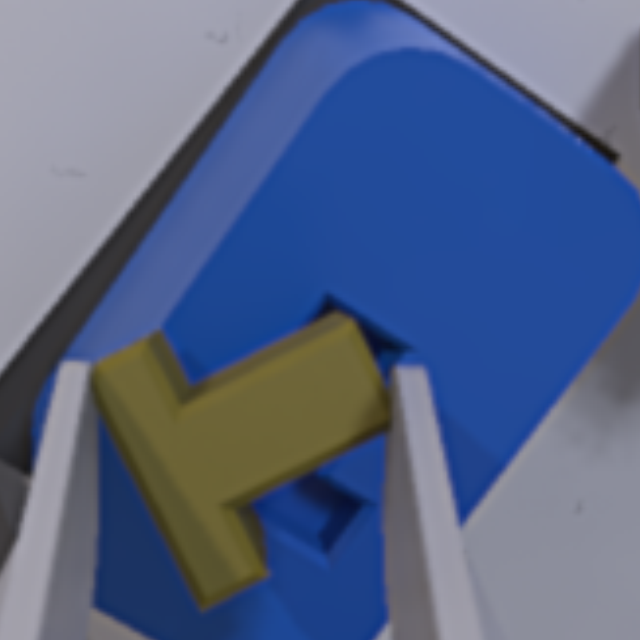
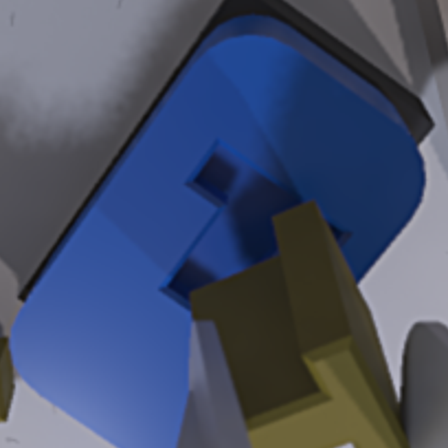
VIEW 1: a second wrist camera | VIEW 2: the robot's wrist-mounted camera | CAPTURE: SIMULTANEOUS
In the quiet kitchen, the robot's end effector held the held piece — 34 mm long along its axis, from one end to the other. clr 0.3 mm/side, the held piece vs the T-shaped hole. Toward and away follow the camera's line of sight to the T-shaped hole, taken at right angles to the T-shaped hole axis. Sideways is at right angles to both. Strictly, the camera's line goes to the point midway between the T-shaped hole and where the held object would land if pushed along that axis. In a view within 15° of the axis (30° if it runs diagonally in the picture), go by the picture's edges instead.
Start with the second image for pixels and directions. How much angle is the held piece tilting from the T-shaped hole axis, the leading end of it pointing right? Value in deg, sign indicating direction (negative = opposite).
-7
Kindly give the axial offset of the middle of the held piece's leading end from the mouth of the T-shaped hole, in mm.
5.2 mm
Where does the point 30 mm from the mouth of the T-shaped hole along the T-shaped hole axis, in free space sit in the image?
[230, 316]
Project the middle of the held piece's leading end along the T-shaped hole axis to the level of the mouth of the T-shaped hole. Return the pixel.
[271, 272]
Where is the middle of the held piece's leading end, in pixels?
[271, 283]
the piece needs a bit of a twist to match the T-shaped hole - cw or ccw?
ccw
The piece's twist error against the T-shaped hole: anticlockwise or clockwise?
The twist error is clockwise.
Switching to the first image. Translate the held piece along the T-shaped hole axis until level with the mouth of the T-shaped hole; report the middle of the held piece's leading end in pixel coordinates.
[250, 389]
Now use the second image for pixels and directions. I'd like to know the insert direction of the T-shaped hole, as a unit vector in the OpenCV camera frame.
[0.12, -0.28, 0.95]
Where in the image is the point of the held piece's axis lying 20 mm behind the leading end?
[287, 365]
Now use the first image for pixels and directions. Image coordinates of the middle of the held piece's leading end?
[256, 406]
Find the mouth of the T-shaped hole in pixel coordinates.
[302, 419]
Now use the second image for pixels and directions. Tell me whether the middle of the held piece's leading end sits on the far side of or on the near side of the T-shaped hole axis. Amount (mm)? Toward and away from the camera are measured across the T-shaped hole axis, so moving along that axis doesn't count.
far side, 3.7 mm
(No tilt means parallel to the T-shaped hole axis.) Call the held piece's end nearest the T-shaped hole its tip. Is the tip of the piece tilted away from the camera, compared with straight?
No
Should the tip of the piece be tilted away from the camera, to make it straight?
Yes
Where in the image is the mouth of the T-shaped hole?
[236, 249]
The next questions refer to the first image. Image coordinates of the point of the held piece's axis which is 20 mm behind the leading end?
[258, 420]
